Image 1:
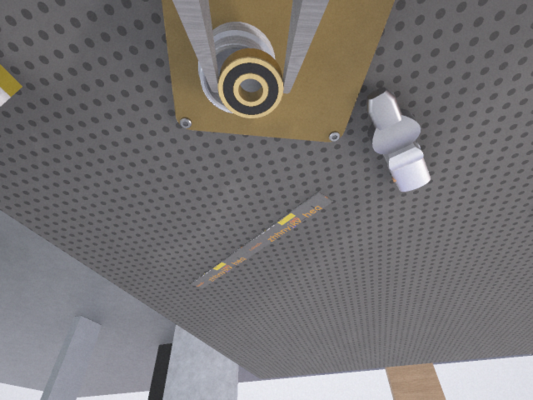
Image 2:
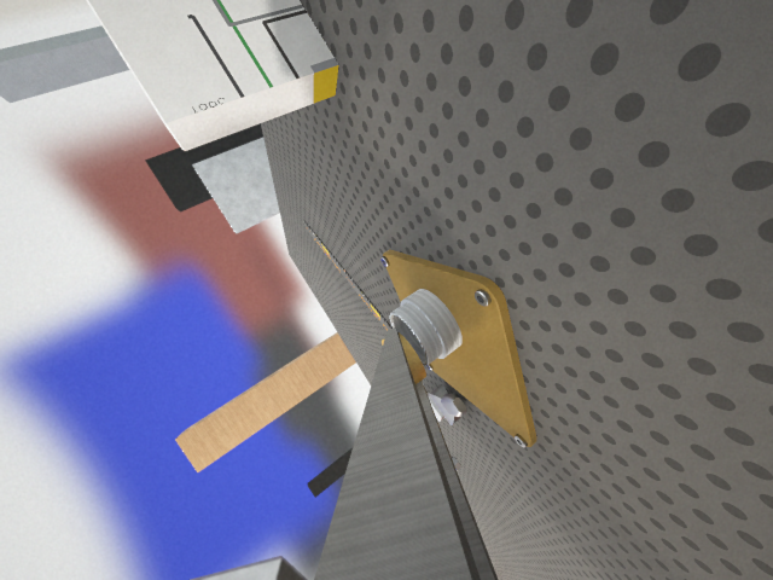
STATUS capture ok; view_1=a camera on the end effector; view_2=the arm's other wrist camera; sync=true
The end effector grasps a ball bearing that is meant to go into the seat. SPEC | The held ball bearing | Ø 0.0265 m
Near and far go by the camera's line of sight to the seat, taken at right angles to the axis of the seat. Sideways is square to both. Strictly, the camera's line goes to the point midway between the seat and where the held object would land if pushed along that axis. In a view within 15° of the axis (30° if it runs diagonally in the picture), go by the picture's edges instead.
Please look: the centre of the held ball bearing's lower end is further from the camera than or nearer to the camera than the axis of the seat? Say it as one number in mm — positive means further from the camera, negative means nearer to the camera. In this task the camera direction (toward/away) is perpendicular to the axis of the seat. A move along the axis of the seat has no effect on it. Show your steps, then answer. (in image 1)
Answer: Image 1: leading end at (251,80), seat at (236,82)
Image 2: leading end at (409,354), seat at (407,339)
Let g be the gap along the axis, d the offset away from image 1's camera, and s the offset to the right in image 1
s ≈ 6.1 mm
In image 1 it looks -1.3 mm out along the axis: 0.44 g + 0.9 d - 0.05 s = -1.3
In image 2 it looks 3.4 mm out along the axis: 0.97 g + 0.2 d + 0.15 s = 3.4
Solving: g = 3.1 mm, d = -2.6 mm
Final answer: -2.6

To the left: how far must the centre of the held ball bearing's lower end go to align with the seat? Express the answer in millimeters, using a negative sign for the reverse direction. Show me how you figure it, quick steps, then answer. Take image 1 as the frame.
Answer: Leading end at (251,80), seat at (236,82)
Gap along the axis ≈ 3.2 mm
Pushed straight in, it lands at (251,77)
Its miss has a component of 14.2 px to the right
Scale that way ≈ 2.33 px/mm
Offset = 14.2 / 2.33 = 6.1 mm
Final answer: +6.1
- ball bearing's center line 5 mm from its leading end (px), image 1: (250,86)
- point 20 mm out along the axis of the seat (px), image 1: (234,106)
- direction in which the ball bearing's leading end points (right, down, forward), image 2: [0.83, -0.50, 0.26]
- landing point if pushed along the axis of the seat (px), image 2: (414,350)
